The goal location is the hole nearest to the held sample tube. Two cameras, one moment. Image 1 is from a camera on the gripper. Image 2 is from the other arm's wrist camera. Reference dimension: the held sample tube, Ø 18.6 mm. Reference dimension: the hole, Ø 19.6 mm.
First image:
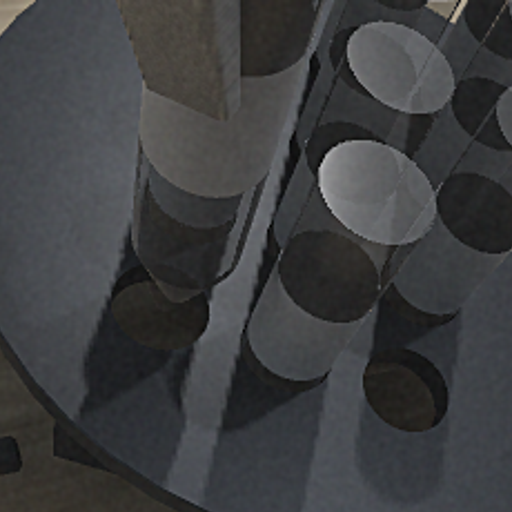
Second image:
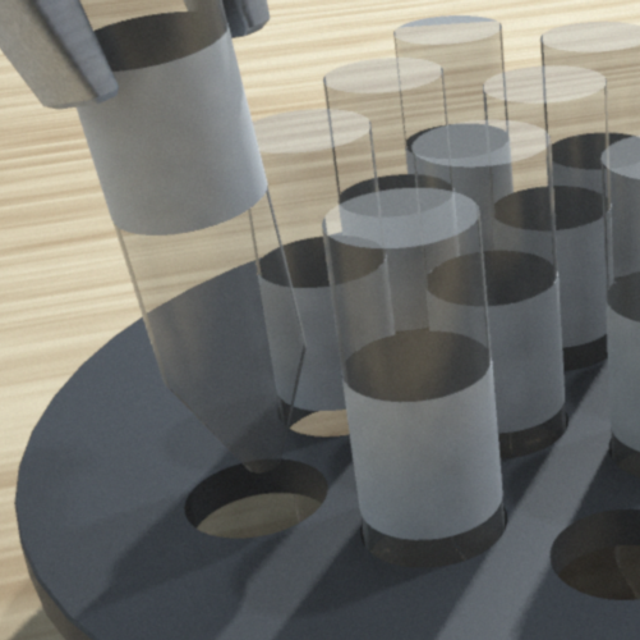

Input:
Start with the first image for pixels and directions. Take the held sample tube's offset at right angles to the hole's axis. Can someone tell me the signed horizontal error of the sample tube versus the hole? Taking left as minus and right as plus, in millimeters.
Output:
+2.2 mm

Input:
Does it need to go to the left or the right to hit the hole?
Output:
left

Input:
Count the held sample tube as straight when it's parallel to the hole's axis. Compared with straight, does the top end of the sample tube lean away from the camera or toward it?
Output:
toward

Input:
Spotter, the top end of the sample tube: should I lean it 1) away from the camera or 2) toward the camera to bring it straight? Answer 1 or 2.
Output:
1

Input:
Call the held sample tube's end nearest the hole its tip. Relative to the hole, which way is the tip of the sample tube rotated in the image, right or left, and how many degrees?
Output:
Right, 2 degrees

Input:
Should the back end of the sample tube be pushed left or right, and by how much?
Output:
Right, 2°

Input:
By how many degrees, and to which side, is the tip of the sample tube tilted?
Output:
2° to the right
